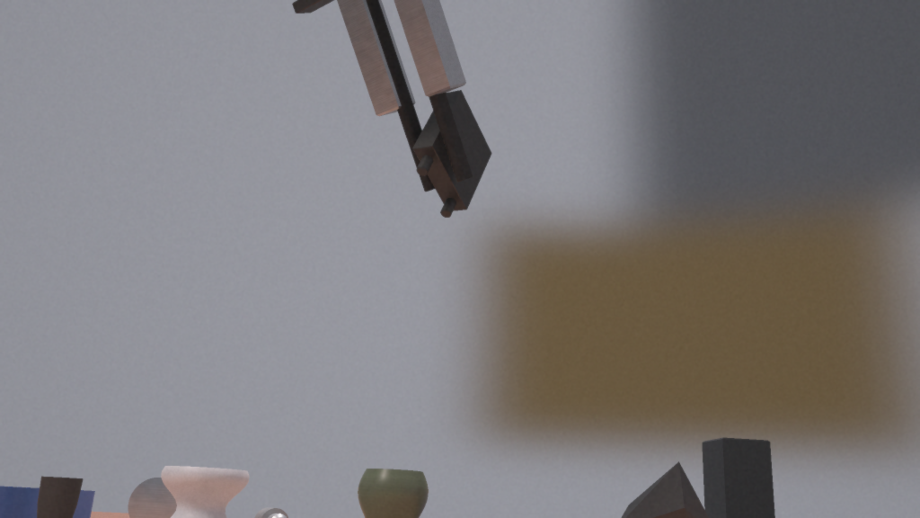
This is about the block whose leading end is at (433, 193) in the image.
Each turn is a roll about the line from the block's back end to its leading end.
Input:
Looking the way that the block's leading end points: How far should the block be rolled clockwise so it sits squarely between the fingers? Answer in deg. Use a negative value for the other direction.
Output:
+9

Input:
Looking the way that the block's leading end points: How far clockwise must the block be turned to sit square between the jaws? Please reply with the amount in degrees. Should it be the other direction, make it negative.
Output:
+9
